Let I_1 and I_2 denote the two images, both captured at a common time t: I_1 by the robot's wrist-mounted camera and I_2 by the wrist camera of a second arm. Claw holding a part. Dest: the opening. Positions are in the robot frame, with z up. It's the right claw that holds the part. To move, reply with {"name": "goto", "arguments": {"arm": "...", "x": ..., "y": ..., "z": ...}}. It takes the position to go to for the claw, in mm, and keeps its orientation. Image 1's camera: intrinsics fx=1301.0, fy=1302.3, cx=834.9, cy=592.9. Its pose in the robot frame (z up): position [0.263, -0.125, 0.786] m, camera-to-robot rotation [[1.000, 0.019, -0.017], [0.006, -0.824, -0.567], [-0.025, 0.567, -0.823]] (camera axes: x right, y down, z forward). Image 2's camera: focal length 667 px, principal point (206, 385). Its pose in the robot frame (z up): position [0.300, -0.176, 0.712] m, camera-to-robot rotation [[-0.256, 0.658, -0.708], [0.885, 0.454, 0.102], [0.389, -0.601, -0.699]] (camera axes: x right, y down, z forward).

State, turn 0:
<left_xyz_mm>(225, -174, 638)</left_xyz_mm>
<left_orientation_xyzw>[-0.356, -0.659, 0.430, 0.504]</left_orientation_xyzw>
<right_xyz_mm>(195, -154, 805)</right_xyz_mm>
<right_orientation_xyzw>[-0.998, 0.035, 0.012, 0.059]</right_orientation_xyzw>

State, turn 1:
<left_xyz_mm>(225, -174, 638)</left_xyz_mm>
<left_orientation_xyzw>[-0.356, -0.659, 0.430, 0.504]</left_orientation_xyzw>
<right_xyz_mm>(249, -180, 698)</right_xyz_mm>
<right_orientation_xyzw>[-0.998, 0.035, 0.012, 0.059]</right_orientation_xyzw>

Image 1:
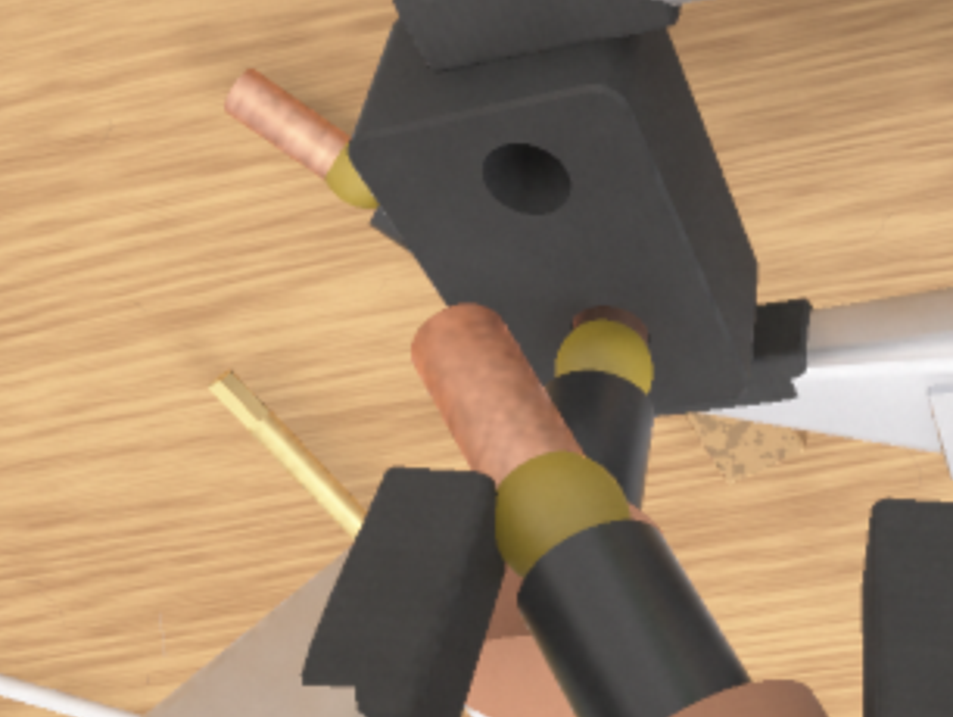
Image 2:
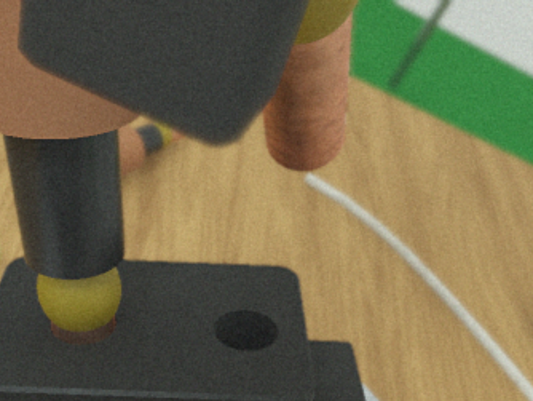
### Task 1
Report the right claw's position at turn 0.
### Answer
(195, -154, 805)
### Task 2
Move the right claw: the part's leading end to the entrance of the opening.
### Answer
{"name": "goto", "arguments": {"arm": "right", "x": 250, "y": -174, "z": 672}}
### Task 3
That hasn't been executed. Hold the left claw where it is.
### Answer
{"name": "goto", "arguments": {"arm": "left", "x": 225, "y": -174, "z": 638}}
